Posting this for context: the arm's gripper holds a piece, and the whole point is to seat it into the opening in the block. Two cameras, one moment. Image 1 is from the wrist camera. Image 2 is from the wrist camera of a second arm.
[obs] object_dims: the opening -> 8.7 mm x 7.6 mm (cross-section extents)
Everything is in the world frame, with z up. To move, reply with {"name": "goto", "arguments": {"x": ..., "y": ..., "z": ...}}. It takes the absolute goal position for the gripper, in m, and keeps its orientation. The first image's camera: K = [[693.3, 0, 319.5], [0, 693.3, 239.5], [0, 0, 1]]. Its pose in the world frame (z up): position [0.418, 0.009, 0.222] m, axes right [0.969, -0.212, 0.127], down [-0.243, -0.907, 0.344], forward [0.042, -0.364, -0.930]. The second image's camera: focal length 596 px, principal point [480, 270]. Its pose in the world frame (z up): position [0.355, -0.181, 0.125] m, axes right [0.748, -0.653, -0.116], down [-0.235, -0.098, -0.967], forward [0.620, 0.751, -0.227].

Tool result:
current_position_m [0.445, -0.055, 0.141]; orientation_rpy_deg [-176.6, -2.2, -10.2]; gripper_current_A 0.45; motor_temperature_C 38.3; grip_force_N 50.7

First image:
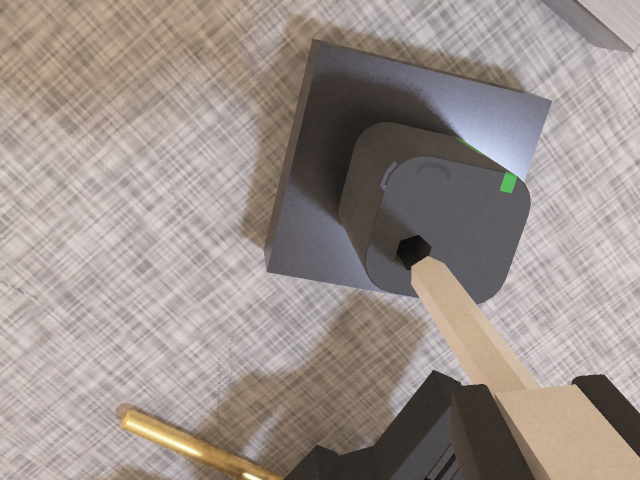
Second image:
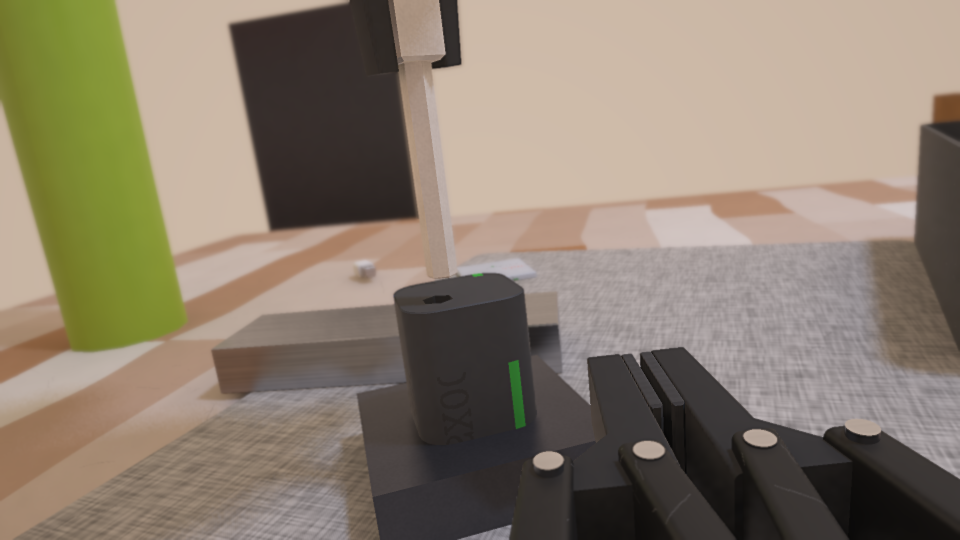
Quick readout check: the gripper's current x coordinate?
0.445 m
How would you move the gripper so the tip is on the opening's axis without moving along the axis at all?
{"name": "goto", "arguments": {"x": 0.444, "y": -0.053, "z": 0.141}}
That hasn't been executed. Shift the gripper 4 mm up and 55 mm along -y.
{"name": "goto", "arguments": {"x": 0.445, "y": -0.110, "z": 0.145}}
